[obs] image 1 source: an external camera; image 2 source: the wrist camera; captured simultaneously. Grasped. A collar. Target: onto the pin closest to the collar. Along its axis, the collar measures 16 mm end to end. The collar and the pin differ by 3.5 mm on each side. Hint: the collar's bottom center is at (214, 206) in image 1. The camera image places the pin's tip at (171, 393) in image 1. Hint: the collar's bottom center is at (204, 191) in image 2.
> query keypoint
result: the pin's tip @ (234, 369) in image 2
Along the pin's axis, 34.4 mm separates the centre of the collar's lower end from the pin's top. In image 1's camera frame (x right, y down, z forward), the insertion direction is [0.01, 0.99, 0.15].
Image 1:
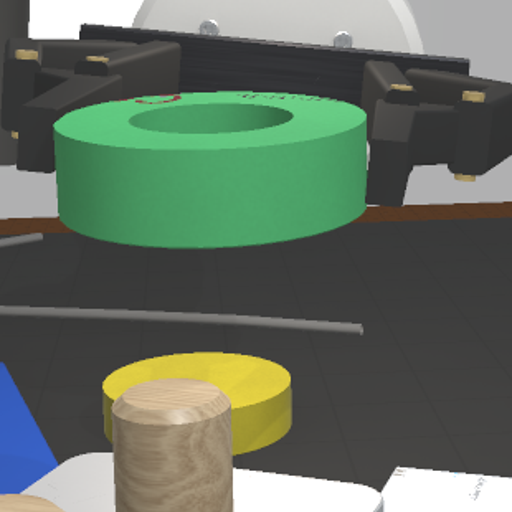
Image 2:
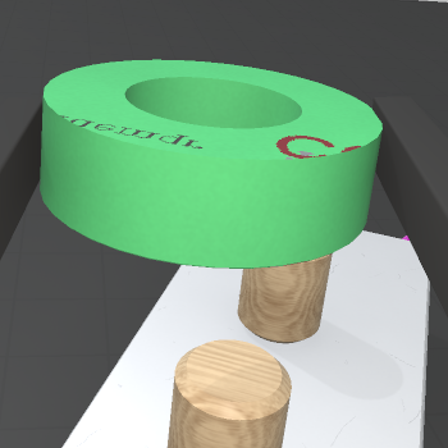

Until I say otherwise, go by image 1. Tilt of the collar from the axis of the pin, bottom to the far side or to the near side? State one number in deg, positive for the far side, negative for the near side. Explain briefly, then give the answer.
Bottom at (214, 206)
10 mm back along its center line: (212, 150)
If it were straight, that would be at (212, 150)
The difference has a component of 0.5 px to the near side
At about 0.89 px/mm, that's 0.5 / 0.89 = 0.6 mm
Its top leans asin(0.6 / 10) = 3° that way, so its bottom points to the far side
Final answer: 3
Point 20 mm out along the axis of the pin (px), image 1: (167, 285)
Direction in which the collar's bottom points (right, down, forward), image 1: [0.02, 0.98, 0.21]
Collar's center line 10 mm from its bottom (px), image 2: (210, 134)
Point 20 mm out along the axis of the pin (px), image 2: (247, 273)
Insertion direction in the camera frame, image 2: [-0.10, 0.93, 0.35]
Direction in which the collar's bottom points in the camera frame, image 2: [-0.10, 0.95, 0.30]
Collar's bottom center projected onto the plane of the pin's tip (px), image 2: (186, 361)
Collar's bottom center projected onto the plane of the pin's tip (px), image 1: (219, 395)
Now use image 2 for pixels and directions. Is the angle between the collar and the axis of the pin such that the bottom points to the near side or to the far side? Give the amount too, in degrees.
3 degrees to the near side
